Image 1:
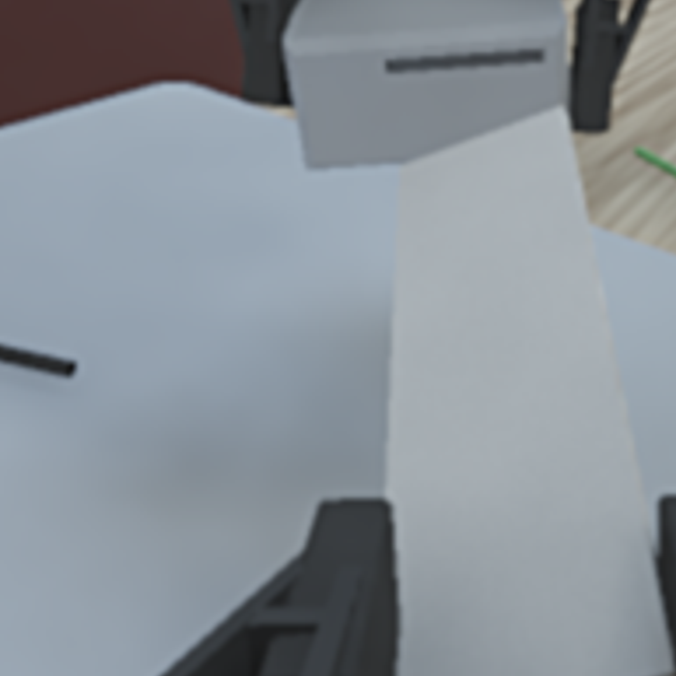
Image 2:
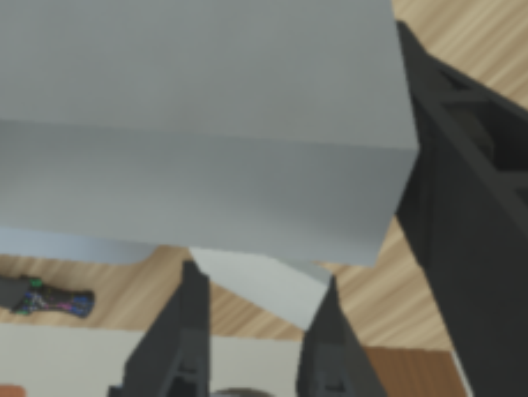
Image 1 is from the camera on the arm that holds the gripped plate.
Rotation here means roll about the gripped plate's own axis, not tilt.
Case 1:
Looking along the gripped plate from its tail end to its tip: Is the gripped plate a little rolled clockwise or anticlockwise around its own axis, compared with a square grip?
anticlockwise
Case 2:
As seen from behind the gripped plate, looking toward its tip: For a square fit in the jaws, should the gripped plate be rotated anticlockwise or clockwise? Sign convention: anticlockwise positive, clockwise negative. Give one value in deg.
-20
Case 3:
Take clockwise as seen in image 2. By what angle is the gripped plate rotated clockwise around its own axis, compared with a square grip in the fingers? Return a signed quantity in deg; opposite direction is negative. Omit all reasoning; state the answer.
20
